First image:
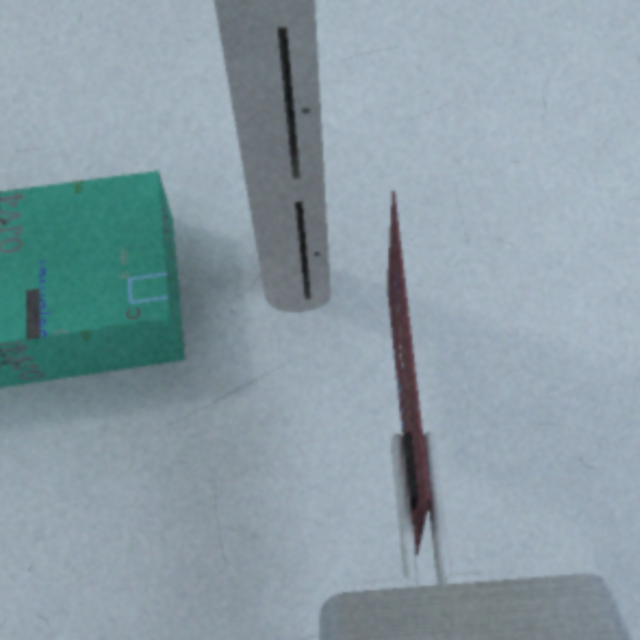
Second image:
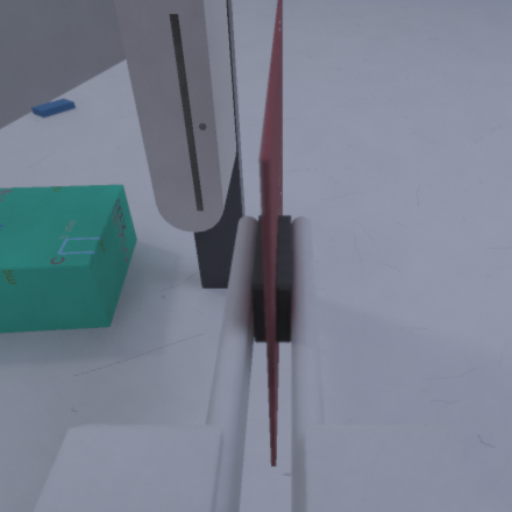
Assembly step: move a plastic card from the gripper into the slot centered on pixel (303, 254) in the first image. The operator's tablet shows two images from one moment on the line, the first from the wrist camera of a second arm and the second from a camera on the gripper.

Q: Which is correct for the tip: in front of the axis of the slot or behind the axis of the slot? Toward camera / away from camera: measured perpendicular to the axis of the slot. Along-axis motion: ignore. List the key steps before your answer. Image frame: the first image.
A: The first image: tip at (390, 242), slot at (303, 254)
The second image: tip at (281, 106), slot at (188, 126)
Let g be the gap along the axis, d the offset away from the first image's camera, and s the offset to the right in the first image
s ≈ 26.2 mm
In the first image it looks -2.1 mm out along the axis: 0.84 g + 0.54 d - 0.03 s = -2.1
In the second image it looks 19.1 mm across the axis (right is positive): 0.54 d + 0.84 s = 19.1
Solving: g = 1.9 mm, d = -5.4 mm
=> in front

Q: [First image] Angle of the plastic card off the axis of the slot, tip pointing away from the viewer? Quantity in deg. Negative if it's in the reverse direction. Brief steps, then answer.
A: If it were straight, the plastic card would be seen about 57° from end-on
It's seen about 59° from end-on
Its rear end leans 59 - 57 = 2° away from the viewer, so its tip points toward the viewer
=> -2

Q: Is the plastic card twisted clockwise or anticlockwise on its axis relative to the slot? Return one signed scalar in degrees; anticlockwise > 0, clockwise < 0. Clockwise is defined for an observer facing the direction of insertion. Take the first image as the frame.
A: 0

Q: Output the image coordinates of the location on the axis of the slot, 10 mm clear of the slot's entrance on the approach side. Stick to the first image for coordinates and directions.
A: (305, 282)

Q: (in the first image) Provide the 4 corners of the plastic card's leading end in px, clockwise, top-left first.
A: (391, 193), (394, 193), (389, 284), (386, 284)

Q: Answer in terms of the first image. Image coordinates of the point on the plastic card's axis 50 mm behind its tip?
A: (407, 399)

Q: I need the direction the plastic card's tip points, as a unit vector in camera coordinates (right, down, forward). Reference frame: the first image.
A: [-0.08, -0.88, 0.48]

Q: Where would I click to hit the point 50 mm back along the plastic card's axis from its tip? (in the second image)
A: (277, 206)

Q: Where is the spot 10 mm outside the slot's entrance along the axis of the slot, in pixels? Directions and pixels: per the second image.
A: (182, 140)

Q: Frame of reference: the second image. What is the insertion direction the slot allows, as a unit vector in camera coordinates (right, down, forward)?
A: [-0.01, -0.63, 0.77]

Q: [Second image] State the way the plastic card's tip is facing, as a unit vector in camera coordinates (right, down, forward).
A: [-0.01, -0.65, 0.76]

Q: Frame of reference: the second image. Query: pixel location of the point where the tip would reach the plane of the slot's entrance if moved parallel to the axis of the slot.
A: (281, 104)

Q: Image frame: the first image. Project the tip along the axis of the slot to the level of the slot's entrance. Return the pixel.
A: (389, 237)
